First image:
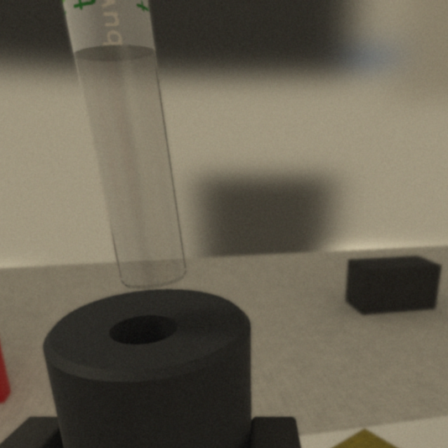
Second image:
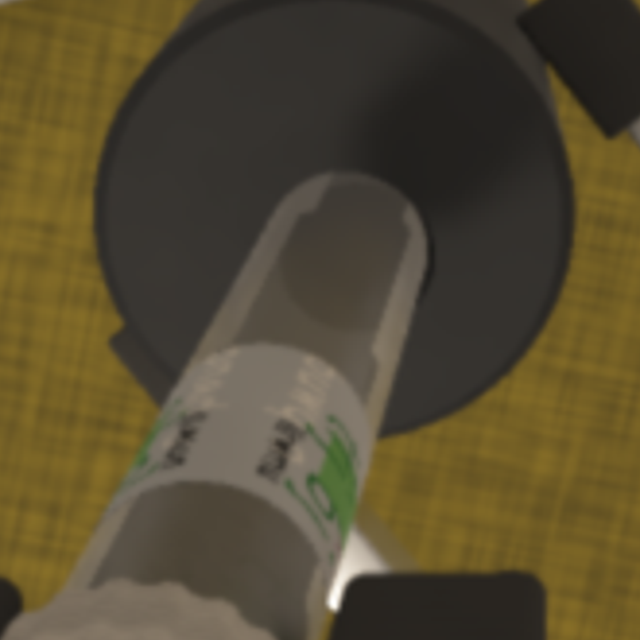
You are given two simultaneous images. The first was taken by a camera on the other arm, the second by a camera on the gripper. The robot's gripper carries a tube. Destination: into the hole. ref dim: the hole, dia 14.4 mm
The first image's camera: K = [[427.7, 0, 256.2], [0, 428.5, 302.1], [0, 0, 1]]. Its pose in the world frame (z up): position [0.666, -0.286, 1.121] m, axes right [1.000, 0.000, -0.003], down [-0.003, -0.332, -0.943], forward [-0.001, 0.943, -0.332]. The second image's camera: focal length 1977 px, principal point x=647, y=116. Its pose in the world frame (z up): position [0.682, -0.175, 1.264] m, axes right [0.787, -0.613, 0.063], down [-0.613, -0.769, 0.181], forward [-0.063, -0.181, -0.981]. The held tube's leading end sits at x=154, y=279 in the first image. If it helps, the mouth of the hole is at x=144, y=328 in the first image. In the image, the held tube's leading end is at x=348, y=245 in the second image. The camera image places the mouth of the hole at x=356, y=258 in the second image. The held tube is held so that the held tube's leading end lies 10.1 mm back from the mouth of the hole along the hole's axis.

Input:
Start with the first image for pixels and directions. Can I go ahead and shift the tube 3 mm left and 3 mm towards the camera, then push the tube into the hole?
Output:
Not yet. Swing the tube's rear end 4 deg right and 3 deg towards the camera, pivoting on its tip. Then make that move, and push it straight in.
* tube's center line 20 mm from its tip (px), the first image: x=137, y=182
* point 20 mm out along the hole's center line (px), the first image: x=133, y=237
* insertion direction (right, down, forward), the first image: [0.00, 0.93, 0.38]
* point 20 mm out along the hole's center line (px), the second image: x=345, y=327
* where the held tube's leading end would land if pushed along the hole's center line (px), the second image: x=354, y=214
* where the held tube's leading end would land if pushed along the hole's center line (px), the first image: x=158, y=322
